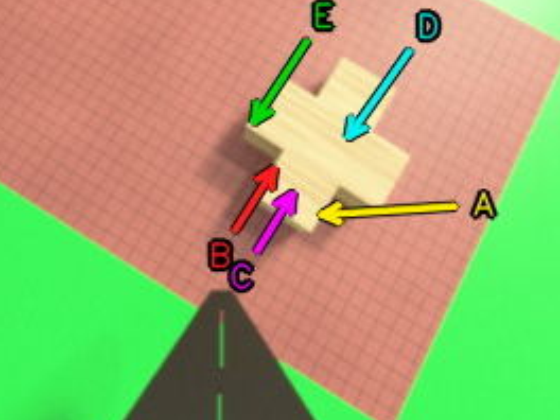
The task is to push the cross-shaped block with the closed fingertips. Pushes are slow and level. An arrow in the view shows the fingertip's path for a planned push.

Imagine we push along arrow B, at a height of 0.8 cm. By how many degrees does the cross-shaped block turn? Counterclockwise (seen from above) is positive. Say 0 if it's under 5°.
-13

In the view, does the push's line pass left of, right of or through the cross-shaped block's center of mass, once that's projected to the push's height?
Left of it

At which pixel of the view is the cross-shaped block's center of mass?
(320, 146)

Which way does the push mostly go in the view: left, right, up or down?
up

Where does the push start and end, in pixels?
From (235, 230) to (273, 169)
